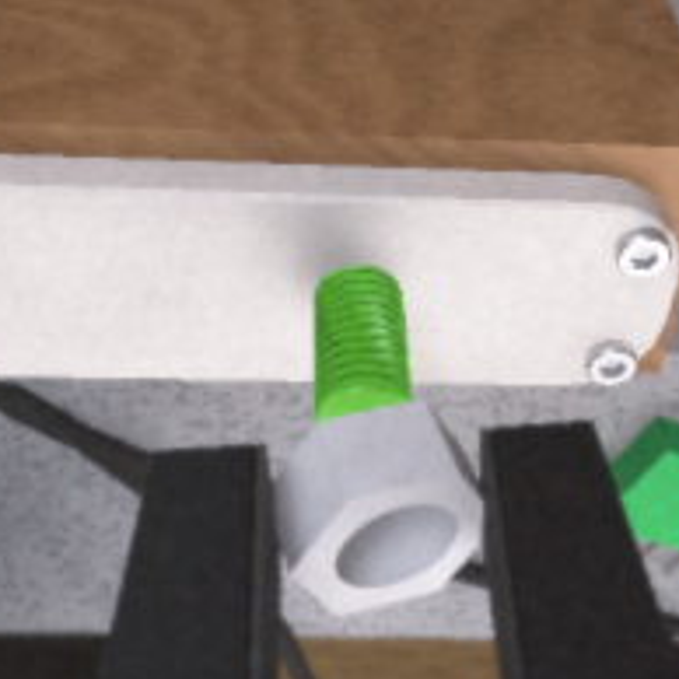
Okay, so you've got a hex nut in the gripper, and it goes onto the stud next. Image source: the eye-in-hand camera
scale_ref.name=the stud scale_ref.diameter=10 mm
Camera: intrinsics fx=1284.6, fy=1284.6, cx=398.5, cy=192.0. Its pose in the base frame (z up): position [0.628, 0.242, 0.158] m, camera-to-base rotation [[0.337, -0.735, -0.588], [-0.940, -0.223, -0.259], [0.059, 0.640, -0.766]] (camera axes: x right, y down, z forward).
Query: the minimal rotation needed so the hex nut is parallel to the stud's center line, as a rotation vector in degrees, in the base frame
[-15, -5, 0]

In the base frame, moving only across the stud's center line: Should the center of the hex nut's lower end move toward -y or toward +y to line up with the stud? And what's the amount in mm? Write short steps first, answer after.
Move to the right ≈ 0.2 mm, along [0.35, -0.94, 0.00]
Move away from the viewer ≈ 6.9 mm, along [-0.94, -0.35, 0.00]
y: 0.2 × -0.94 + 6.9 × -0.35 = -2.6 mm
Answer: -y, 2.6 mm

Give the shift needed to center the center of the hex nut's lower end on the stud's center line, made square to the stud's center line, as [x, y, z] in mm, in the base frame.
[-6.4, -2.6, 0.0]

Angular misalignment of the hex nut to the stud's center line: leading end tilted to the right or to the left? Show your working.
Leading end at [364, 468]
10 mm back along its center line: [403, 562]
If it were straight, that would be at [369, 567]
The difference has a component of 34.0 px to the right
At about 12.23 px/mm, that's 34.0 / 12.23 = 2.8 mm
Its tail end leans asin(2.8 / 10) = 16° that way, so its leading end points to the left
Answer: left

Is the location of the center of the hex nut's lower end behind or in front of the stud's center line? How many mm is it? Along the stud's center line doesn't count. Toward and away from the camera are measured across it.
in front, 6.9 mm

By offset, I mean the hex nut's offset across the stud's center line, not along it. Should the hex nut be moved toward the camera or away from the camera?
away from the camera

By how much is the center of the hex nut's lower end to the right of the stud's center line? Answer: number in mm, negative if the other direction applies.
-0.2

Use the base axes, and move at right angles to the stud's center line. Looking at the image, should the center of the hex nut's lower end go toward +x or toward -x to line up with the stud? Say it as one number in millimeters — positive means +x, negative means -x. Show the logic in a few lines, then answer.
Move to the right ≈ 0.2 mm, along [0.35, -0.94, 0.00]
Move away from the viewer ≈ 6.9 mm, along [-0.94, -0.35, 0.00]
x: 0.2 × 0.35 + 6.9 × -0.94 = -6.4 mm
Answer: -6.4
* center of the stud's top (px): [364, 421]
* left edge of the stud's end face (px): [315, 424]
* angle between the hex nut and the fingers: 16°
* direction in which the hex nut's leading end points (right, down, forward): [-0.33, -0.61, 0.71]
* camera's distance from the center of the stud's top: 12.7 cm
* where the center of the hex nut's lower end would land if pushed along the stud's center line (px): [360, 374]
